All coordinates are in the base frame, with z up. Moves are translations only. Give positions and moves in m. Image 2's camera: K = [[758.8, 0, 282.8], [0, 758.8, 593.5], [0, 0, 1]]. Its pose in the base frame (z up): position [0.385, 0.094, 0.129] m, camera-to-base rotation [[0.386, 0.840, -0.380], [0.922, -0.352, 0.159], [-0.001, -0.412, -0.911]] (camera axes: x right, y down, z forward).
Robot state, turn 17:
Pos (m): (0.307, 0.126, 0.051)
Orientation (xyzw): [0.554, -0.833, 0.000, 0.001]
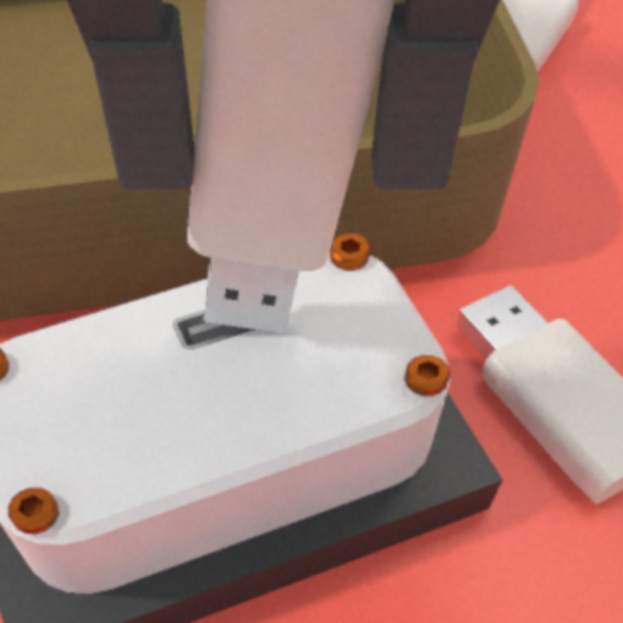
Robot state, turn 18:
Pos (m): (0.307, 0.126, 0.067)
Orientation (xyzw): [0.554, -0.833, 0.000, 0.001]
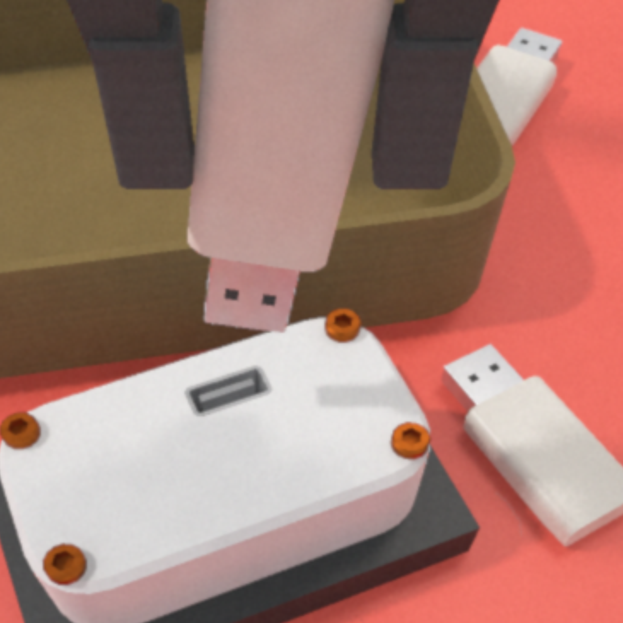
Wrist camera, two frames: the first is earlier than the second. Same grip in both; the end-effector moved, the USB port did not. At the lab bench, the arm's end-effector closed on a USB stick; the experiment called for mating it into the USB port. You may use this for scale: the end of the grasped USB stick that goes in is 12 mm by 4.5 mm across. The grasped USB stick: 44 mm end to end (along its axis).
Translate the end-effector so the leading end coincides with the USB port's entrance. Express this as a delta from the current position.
(-0.002, -0.003, -0.017)
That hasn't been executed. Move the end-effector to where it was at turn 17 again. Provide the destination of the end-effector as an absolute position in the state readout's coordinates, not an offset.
(0.307, 0.126, 0.051)
